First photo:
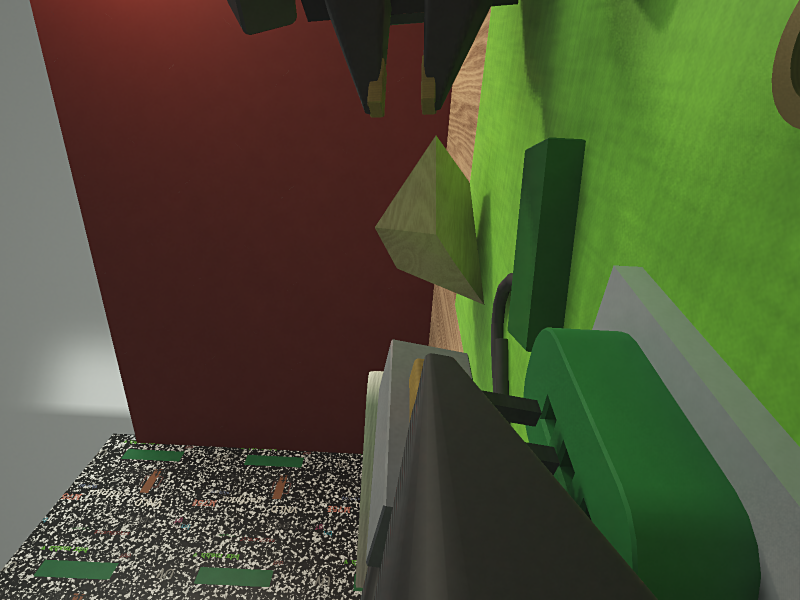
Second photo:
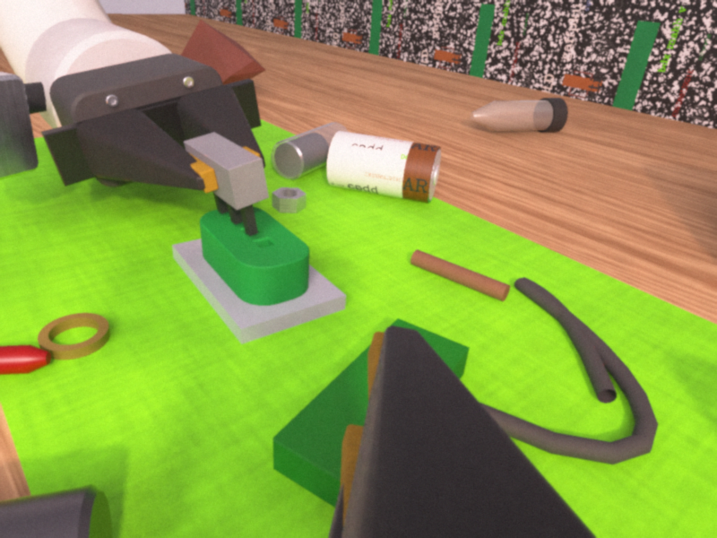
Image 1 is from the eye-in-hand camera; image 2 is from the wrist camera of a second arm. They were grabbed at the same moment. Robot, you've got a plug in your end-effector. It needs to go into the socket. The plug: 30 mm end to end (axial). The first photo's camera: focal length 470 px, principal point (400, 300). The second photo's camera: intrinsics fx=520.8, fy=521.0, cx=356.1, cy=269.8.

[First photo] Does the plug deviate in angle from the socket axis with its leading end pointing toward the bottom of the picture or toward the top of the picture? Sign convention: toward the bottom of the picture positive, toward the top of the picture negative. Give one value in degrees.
6
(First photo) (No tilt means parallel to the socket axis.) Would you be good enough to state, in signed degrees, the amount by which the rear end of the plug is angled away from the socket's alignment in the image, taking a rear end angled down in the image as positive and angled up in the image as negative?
-6°
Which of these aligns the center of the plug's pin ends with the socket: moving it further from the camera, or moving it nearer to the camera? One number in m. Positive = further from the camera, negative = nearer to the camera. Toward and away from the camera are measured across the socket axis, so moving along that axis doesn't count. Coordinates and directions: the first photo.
0.0053
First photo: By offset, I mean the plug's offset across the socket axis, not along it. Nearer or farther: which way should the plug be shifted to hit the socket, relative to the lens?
Farther
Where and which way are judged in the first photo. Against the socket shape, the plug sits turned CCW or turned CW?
CCW
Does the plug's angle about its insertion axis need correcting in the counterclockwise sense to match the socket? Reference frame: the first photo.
No.
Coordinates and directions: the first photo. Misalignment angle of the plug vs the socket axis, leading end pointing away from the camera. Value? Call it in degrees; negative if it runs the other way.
7
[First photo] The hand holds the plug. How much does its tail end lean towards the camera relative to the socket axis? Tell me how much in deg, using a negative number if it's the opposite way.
7
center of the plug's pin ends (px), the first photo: (553, 462)
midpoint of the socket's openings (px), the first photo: (564, 468)
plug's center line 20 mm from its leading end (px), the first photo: (440, 443)
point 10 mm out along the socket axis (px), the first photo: (509, 466)
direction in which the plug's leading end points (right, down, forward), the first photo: [0.98, 0.19, 0.09]
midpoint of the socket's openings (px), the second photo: (251, 230)
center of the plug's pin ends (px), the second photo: (237, 221)
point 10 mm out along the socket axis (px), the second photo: (250, 207)
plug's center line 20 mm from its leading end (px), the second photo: (226, 175)
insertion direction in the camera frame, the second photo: [-0.07, 0.87, 0.50]
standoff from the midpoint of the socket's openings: 0.0037 m
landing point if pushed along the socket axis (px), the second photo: (237, 230)
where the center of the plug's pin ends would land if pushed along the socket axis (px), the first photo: (574, 463)
